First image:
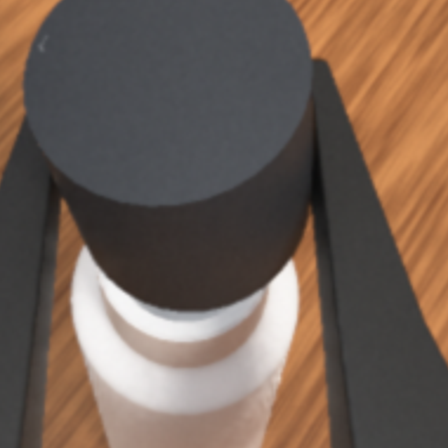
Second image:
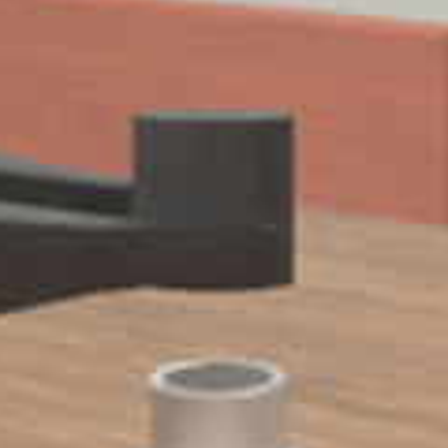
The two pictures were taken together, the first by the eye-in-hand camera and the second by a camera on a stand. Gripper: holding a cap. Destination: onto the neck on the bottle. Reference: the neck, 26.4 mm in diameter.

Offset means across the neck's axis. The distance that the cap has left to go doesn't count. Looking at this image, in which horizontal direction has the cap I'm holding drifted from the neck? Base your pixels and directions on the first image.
To the right.

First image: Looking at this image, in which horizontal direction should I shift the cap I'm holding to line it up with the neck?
To the left.

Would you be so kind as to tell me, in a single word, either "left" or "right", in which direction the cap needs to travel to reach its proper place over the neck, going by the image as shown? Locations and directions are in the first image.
left

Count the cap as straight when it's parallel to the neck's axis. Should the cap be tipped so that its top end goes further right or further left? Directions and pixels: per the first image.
right

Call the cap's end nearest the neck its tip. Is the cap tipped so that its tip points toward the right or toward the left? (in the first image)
Its tip points toward the right.

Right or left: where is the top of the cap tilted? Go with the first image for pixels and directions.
left
